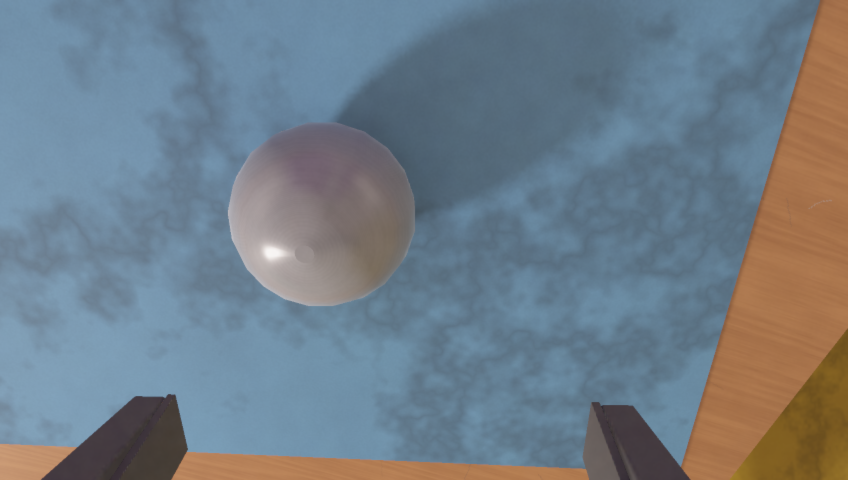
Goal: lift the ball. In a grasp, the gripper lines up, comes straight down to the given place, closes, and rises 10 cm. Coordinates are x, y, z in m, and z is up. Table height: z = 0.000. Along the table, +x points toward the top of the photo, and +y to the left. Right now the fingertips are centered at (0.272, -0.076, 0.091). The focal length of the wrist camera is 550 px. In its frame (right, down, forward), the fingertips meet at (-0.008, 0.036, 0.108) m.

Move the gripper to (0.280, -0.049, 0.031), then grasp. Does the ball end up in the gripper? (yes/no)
yes

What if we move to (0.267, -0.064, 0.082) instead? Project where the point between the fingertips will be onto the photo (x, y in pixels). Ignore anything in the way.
(333, 412)

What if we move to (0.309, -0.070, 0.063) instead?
(363, 197)
